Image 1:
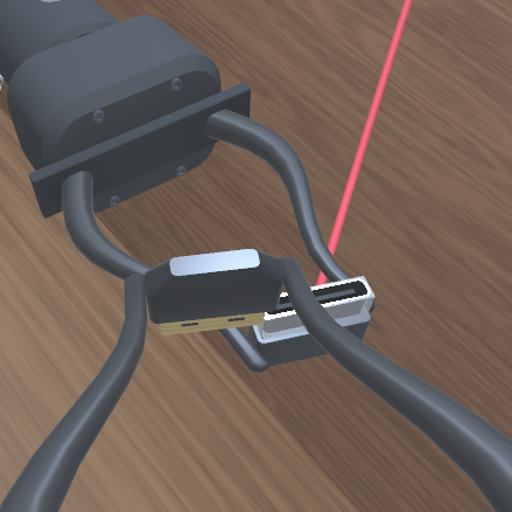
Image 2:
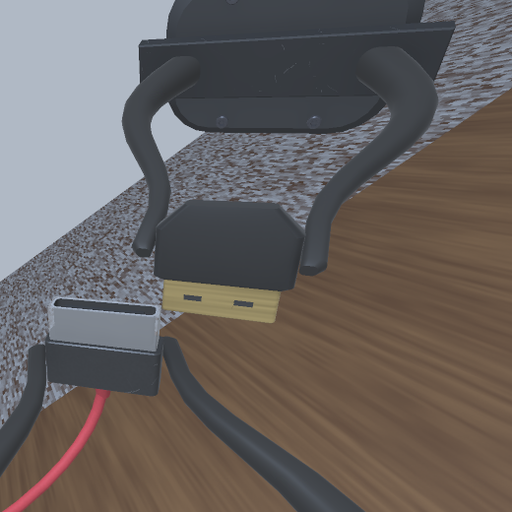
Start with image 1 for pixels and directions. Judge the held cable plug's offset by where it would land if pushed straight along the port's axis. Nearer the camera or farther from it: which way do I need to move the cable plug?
Farther from it.
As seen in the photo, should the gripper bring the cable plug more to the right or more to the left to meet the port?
It should bring it more to the right.
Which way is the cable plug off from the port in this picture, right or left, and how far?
Left, 27.4 mm
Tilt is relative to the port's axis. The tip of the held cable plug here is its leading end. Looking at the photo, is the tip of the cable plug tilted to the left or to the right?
To the left.
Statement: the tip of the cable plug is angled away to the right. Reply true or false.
false
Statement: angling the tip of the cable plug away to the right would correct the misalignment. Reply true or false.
true
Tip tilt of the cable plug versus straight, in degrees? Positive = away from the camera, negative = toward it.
+2°
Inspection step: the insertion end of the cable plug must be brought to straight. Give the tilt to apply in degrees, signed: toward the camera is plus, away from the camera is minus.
2°
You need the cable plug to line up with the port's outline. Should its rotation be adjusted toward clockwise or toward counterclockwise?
It should be adjusted toward counterclockwise.
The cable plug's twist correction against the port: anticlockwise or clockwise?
The twist correction is anticlockwise.
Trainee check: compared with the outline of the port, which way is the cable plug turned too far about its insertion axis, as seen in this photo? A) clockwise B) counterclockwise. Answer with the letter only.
A
